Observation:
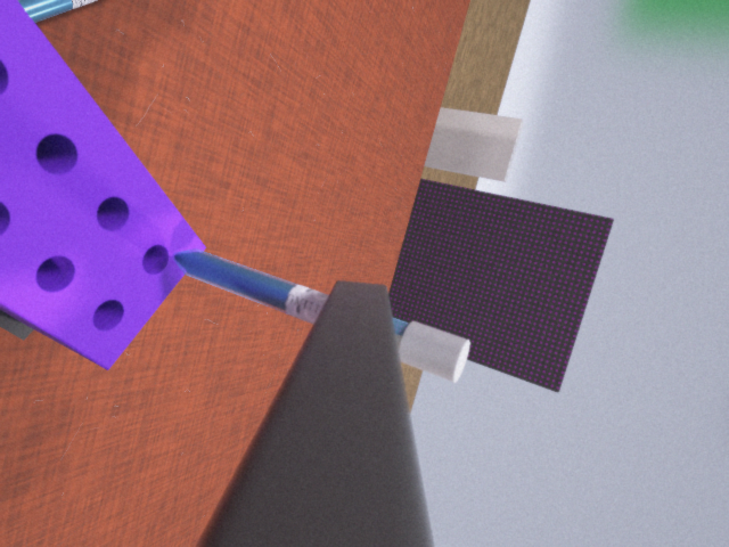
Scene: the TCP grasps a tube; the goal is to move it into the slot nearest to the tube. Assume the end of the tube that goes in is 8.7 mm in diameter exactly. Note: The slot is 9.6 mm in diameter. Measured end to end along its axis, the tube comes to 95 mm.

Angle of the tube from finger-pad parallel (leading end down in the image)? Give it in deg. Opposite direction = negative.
0.0
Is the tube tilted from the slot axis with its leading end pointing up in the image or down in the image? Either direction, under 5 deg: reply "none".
none
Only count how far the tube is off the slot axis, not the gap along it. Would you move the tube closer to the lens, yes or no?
Yes
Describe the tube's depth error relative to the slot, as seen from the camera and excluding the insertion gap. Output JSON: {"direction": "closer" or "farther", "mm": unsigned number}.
{"direction": "farther", "mm": 4}
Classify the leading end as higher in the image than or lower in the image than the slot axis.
Higher
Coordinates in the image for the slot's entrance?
(156, 259)
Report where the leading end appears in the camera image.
(174, 255)
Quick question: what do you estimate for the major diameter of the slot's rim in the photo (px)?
31 px
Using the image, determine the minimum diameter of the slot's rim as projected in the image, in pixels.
24 px
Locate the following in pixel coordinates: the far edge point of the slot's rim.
(167, 263)
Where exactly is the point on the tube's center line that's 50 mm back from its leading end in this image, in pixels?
(304, 303)
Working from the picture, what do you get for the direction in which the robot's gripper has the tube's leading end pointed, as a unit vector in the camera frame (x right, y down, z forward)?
[-0.87, -0.27, 0.41]
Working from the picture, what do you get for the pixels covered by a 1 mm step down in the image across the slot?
3.3
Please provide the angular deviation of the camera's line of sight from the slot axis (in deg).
42.8 deg
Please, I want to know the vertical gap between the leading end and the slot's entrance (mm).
3 mm
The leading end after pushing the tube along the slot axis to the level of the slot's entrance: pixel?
(169, 253)
